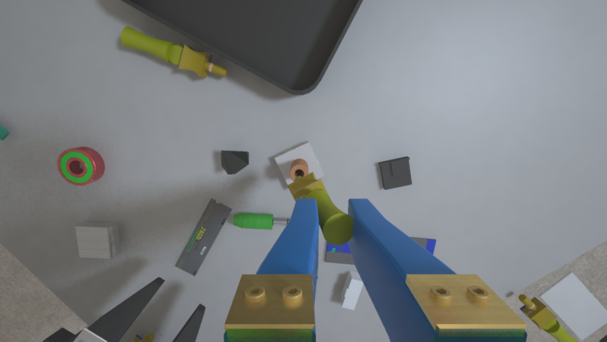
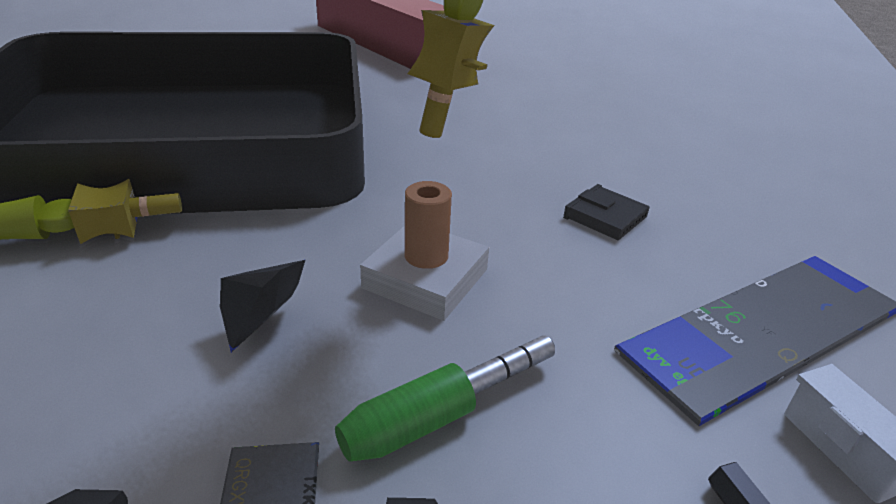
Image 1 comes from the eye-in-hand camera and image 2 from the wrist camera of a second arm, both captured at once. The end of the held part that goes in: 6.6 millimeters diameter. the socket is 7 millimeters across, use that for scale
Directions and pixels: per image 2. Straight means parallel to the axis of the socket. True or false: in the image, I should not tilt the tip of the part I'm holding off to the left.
True
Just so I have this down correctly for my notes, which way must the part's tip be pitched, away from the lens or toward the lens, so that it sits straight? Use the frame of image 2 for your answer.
Away
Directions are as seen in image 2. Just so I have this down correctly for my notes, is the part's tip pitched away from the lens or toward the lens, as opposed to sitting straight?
Toward
